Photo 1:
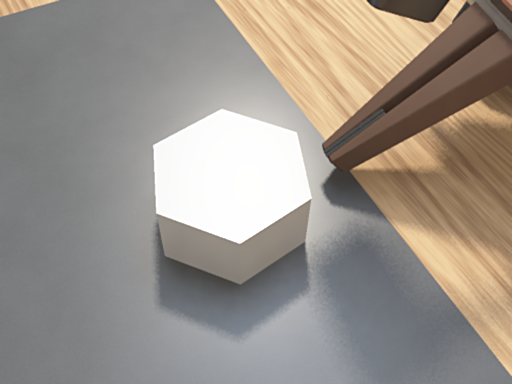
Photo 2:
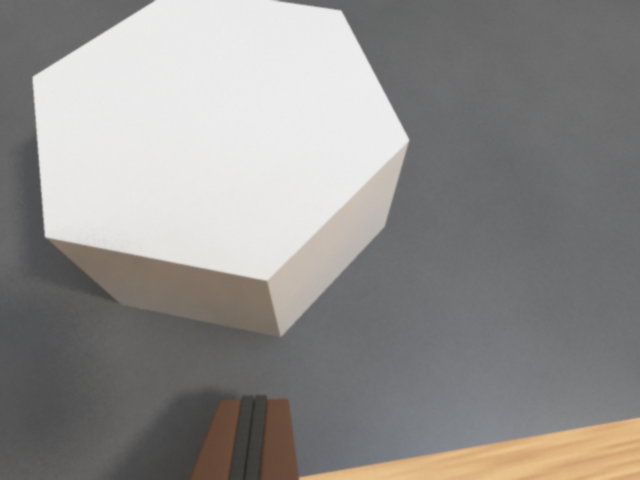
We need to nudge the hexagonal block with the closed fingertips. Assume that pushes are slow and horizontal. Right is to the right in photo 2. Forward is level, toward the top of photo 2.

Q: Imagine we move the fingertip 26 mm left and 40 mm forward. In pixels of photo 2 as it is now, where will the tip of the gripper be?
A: [147, 227]

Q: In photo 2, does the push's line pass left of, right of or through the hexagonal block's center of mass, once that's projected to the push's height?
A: Left of it

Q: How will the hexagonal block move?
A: It slides, and turns clockwise by about 25° (seen from above).

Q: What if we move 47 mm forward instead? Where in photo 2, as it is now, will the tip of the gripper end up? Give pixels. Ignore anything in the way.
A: [270, 201]
